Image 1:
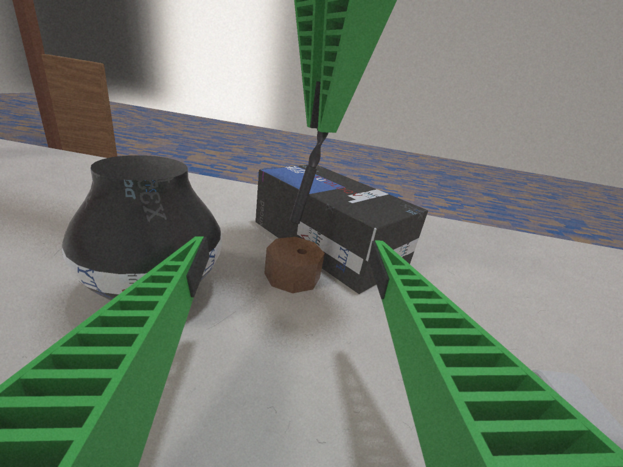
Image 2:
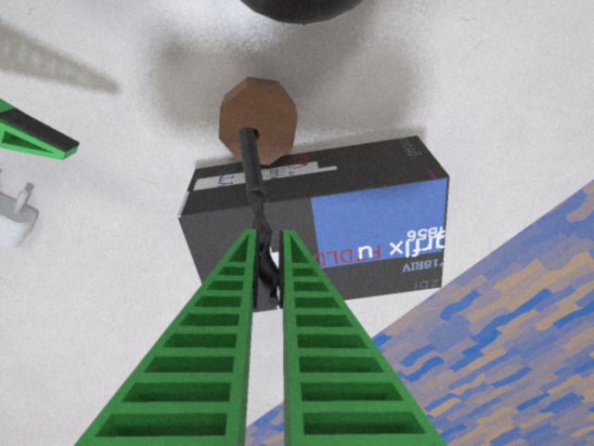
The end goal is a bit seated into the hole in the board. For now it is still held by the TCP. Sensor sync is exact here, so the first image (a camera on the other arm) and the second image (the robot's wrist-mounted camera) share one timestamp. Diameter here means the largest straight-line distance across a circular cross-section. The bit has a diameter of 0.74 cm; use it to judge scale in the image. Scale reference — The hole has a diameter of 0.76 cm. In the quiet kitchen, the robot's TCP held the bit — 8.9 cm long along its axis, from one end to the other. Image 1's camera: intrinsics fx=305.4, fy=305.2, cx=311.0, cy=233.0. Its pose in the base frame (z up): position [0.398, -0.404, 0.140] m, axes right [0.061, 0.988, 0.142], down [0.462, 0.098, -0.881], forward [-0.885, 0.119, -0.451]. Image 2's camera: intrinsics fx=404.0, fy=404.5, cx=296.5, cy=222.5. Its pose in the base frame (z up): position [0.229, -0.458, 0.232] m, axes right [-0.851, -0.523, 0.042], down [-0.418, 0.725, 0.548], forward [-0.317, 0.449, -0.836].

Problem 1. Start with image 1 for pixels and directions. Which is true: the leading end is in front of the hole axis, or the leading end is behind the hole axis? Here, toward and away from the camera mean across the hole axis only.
In front

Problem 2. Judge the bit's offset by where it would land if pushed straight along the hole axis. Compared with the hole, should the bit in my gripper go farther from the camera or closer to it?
It should go farther from the camera.

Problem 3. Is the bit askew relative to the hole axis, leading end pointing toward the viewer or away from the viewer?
Toward

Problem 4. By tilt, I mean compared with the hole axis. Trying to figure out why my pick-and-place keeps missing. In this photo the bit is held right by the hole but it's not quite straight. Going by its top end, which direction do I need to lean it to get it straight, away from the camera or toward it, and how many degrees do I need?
Toward the camera, 18°

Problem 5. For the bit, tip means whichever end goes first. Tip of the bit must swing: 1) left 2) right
2

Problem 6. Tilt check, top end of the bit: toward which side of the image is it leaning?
Right

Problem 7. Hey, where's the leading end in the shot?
(294, 222)

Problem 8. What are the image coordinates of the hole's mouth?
(302, 251)

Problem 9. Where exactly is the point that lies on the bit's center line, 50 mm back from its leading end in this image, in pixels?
(316, 152)

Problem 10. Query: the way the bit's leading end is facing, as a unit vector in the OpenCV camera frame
[-0.31, 0.94, 0.15]

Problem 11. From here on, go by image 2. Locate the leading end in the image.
(246, 132)

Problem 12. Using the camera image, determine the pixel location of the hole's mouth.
(252, 135)

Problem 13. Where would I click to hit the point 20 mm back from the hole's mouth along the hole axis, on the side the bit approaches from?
(250, 149)

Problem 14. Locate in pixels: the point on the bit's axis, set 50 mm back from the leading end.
(259, 213)

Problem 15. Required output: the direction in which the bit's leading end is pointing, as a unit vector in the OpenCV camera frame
[-0.18, -0.77, 0.61]

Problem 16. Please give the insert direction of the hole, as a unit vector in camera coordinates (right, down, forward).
[-0.04, -0.55, 0.84]

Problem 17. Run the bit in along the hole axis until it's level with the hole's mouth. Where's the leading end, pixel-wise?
(249, 114)

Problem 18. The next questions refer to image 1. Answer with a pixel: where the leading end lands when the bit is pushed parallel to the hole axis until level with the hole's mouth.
(290, 255)

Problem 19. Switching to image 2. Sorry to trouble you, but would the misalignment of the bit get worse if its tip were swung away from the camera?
No
